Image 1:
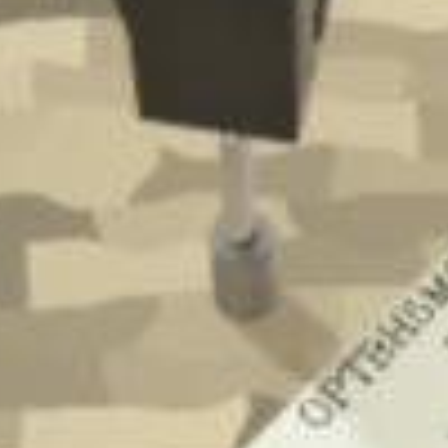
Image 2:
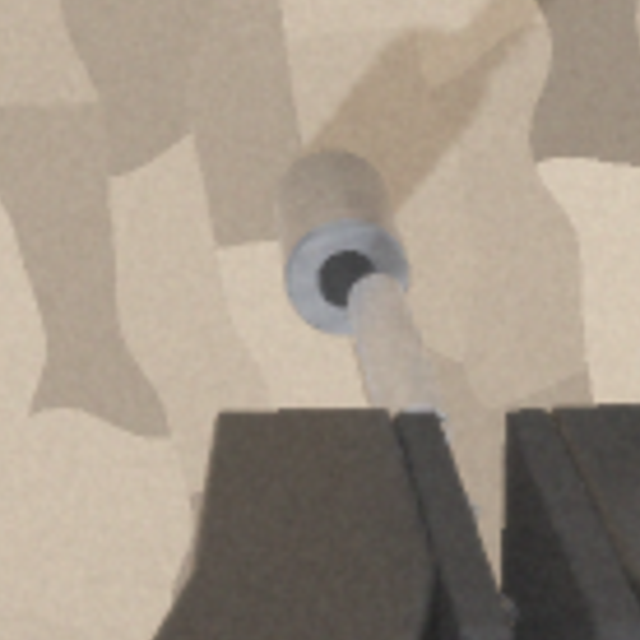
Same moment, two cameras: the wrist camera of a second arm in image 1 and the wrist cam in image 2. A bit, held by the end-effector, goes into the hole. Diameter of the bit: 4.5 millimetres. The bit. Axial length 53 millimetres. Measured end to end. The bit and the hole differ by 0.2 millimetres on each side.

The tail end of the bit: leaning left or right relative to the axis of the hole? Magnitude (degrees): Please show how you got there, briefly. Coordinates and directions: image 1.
Leading end at (237, 231)
20 mm back along its center line: (236, 147)
If it were straight, that would be at (231, 144)
The difference has a component of 5.4 px right
At about 7.48 px/mm, that's 5.4 / 7.48 = 0.7 mm
Its tail end leans asin(0.7 / 20) = 2° that way, so its leading end points left
So: right, 2°

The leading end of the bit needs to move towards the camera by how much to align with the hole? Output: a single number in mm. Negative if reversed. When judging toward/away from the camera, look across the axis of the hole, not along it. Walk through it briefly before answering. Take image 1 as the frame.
Image 1: leading end at (237, 231), hole at (242, 234)
Image 2: leading end at (376, 300), hole at (347, 279)
Let g be the gap along the axis, d the offset away from image 1's camera, and s the offset to the right in image 1
s ≈ -0.7 mm
In image 1 it looks 0.5 mm out along the axis: 0.59 g + 0.81 d = 0.5
In image 2 it looks 1.8 mm across the axis (right is positive): -1.0 d - 0.03 s = 1.8
Solving: g = 3.3 mm, d = -1.8 mm
So: -1.8
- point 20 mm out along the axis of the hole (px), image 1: (236, 148)
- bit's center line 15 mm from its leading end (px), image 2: (402, 383)
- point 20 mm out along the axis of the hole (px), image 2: (374, 400)
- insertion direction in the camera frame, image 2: [-0.02, -0.20, 0.98]
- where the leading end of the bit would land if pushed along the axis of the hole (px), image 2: (372, 282)
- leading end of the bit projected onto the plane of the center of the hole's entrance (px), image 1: (237, 245)
